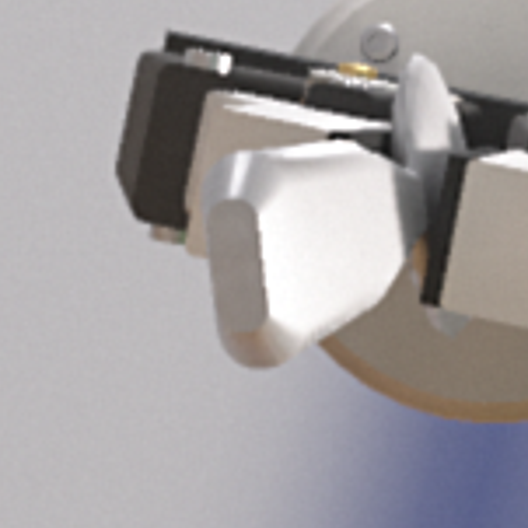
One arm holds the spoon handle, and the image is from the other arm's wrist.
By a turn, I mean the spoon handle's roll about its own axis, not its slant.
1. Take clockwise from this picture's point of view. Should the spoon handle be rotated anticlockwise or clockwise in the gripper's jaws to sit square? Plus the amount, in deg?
19 degrees clockwise
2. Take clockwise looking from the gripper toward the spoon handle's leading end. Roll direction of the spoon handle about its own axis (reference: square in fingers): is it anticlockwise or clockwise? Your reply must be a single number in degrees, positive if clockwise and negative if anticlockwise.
19
